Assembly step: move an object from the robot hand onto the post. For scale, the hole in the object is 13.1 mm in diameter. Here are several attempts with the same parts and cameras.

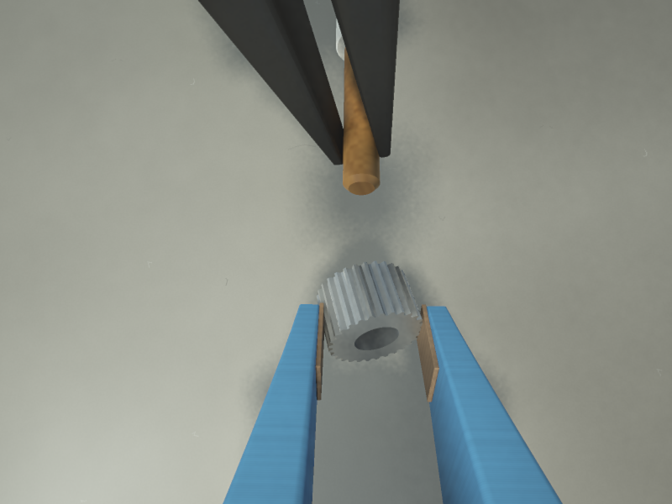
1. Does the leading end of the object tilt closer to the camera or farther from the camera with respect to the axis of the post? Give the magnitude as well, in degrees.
15 degrees farther
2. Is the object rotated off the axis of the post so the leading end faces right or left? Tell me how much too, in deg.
14 degrees left

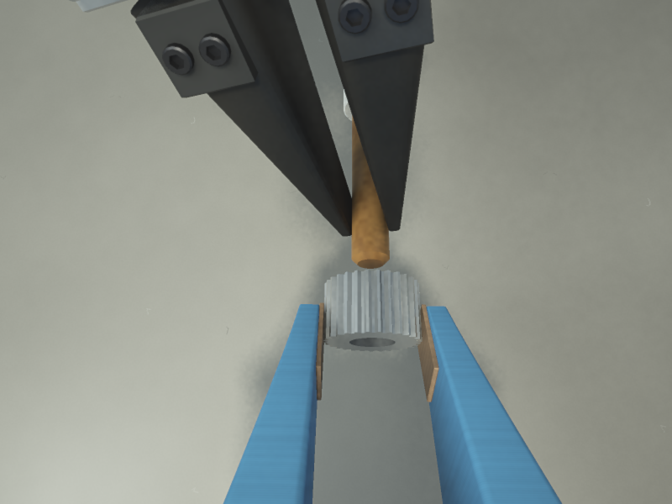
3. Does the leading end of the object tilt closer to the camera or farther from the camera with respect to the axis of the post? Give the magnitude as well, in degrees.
0 degrees
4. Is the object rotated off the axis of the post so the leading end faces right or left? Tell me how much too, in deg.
0 degrees

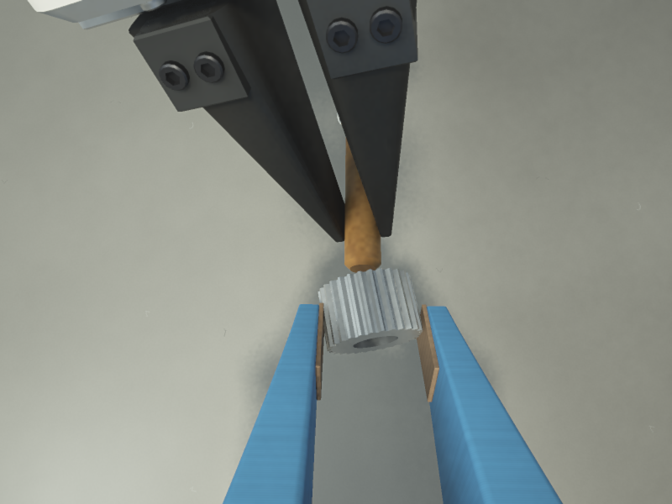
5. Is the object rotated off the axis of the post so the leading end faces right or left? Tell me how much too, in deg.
11 degrees left

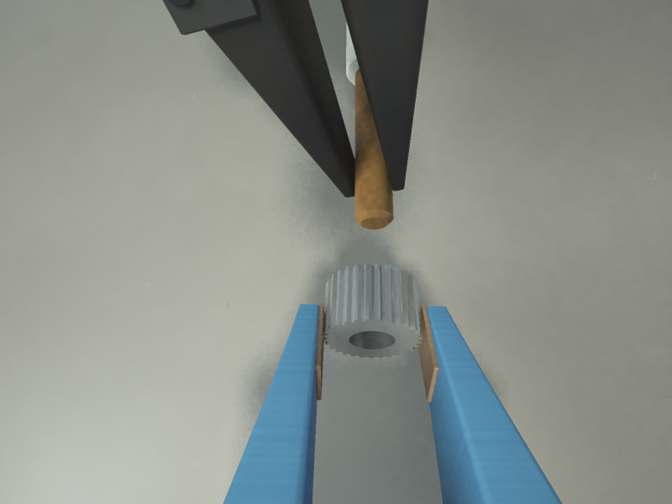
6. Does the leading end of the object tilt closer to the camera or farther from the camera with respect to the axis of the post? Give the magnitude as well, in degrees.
11 degrees farther
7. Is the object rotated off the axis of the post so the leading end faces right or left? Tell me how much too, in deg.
1 degree right

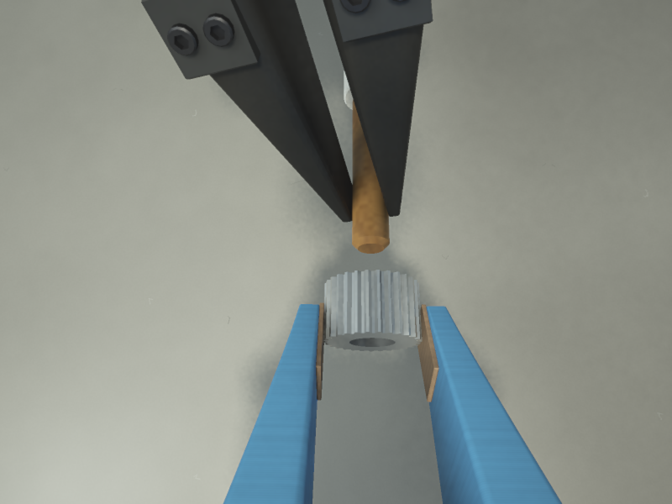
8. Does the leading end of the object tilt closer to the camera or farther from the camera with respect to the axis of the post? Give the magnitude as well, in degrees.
0 degrees
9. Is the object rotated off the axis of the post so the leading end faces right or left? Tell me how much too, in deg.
0 degrees

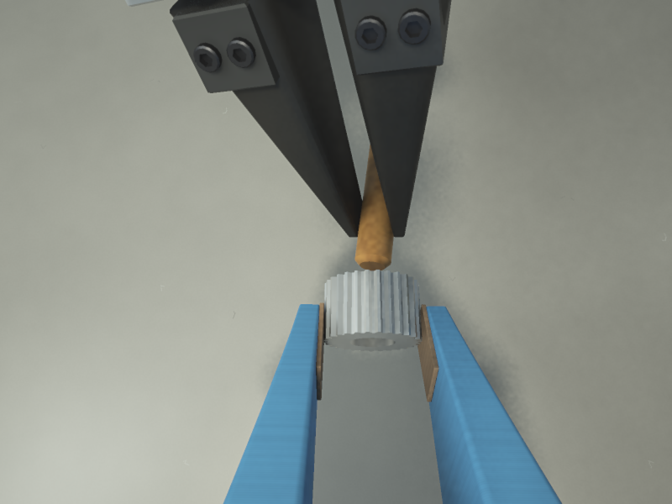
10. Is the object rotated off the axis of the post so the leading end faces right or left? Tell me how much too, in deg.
7 degrees left

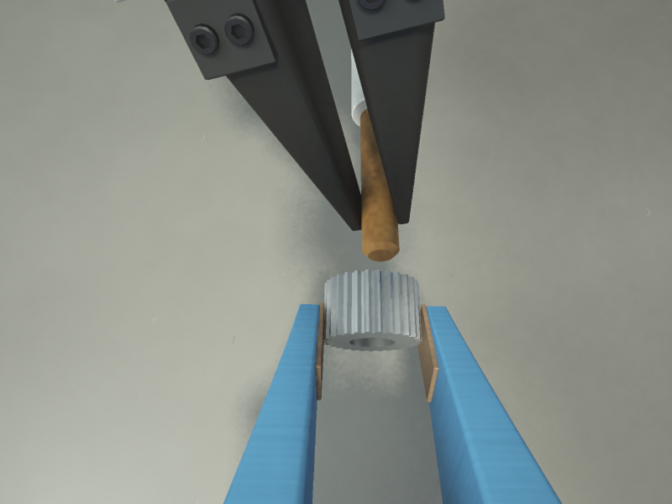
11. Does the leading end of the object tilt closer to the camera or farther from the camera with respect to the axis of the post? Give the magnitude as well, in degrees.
5 degrees closer
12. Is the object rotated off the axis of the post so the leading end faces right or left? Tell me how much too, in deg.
1 degree right

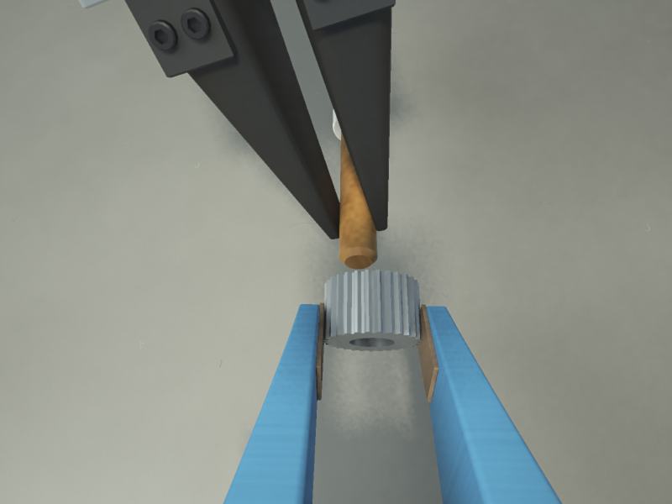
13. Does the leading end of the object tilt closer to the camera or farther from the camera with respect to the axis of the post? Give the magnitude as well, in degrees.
10 degrees closer
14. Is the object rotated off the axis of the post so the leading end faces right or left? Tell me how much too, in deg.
1 degree right
